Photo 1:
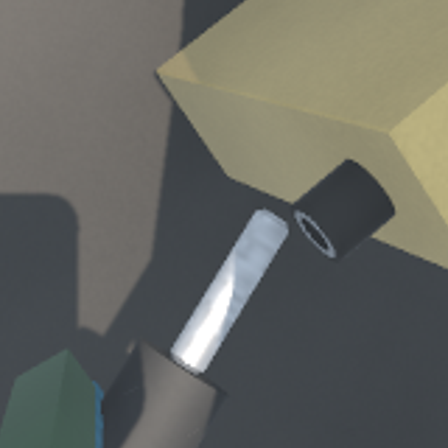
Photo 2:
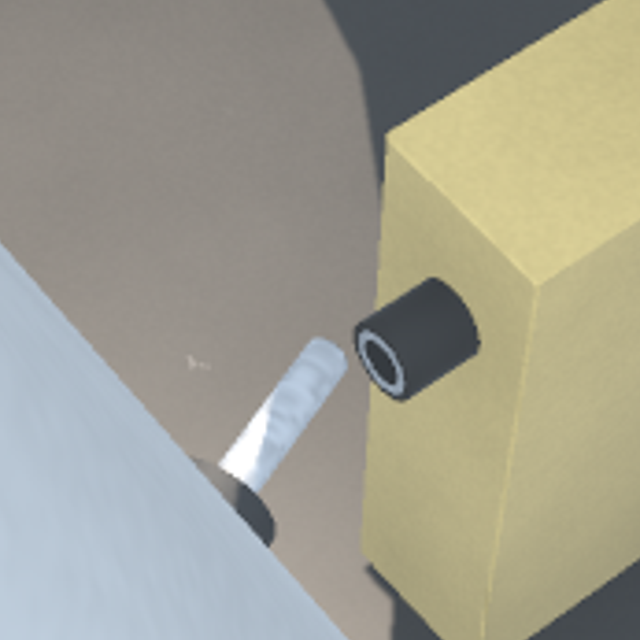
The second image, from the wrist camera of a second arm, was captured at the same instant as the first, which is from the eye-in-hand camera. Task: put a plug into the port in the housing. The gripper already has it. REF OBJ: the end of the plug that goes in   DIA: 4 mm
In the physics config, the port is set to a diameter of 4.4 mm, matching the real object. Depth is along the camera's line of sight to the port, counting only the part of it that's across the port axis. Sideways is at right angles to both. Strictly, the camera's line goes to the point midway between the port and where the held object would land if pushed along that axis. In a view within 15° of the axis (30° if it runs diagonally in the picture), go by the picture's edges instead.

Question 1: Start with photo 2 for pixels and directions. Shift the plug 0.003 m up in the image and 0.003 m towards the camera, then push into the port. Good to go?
No. That move goes the wrong way. Swing the plug's back end 18° up in the image and 10° away from the camera, pivoting on its tip. Shift the plug 0.003 m down in the image and 0.003 m towards the camera. Then slide it straight in.
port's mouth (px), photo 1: [314, 233]
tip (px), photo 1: [275, 216]
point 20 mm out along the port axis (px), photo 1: [168, 357]
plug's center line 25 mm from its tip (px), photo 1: [147, 425]
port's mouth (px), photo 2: [381, 362]
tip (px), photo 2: [331, 351]
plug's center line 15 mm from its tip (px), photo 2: [240, 476]
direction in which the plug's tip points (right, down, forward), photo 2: [0.49, -0.77, 0.40]
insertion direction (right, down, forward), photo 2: [0.76, -0.56, 0.32]
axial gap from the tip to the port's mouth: 0.002 m
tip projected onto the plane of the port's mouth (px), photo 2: [351, 338]
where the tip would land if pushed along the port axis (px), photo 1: [291, 202]
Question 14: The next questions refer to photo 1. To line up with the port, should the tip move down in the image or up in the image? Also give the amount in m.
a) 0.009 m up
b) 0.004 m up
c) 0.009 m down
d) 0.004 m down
d
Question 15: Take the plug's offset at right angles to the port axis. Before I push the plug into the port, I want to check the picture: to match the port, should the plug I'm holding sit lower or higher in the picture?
lower
